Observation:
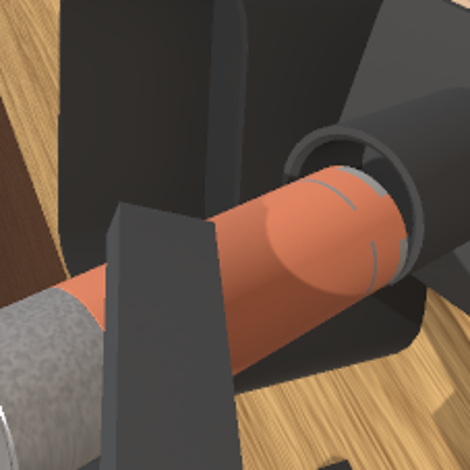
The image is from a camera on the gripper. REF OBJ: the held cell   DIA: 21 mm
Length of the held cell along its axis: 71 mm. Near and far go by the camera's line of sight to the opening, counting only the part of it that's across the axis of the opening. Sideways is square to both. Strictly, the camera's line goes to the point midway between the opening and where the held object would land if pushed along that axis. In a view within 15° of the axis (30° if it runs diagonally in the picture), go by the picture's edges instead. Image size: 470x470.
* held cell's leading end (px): (353, 226)
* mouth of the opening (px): (347, 208)
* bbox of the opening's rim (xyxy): [292, 141, 409, 275]
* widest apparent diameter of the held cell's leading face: 131 px
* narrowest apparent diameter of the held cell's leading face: 91 px
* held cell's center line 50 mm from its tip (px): (109, 350)
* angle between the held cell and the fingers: 54°
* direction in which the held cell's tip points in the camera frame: [0.79, -0.25, 0.56]

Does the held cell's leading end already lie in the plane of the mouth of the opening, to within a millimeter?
yes
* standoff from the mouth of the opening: 0.9 mm
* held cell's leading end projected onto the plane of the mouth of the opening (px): (356, 224)
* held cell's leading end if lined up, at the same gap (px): (343, 209)

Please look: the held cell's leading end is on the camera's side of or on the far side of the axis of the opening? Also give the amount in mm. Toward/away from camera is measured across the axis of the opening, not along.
camera's side, 0.3 mm

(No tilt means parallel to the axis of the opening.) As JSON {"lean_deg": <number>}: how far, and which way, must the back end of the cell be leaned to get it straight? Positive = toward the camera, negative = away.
{"lean_deg": 4}

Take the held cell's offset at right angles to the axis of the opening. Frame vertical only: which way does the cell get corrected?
Toward the top

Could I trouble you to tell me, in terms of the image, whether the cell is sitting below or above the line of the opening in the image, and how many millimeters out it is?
Below, 3.1 mm

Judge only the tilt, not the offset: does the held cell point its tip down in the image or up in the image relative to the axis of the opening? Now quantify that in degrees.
up, 2°

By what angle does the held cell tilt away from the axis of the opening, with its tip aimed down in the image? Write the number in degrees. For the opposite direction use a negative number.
-2
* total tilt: 5°
